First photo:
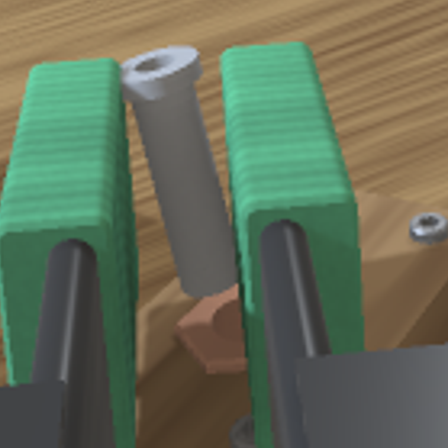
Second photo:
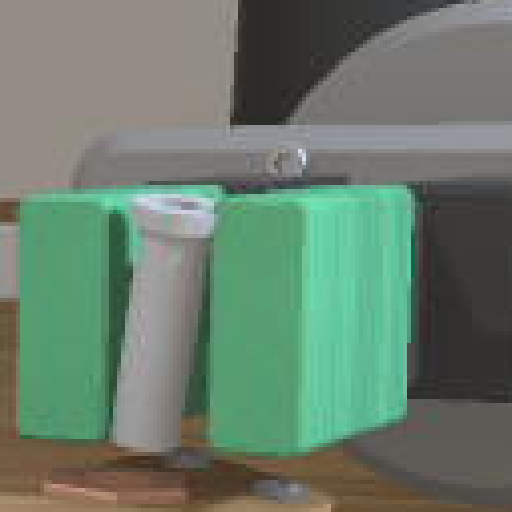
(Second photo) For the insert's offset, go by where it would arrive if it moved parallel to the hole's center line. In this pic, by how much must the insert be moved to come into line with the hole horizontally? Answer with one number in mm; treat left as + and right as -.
+2.5 mm
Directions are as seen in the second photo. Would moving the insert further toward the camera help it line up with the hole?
No
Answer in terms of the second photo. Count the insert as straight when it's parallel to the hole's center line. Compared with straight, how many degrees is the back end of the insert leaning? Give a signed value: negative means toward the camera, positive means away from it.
-6.8°
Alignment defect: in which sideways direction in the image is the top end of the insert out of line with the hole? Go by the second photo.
Right
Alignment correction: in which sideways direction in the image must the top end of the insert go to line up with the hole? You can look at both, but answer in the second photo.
Left
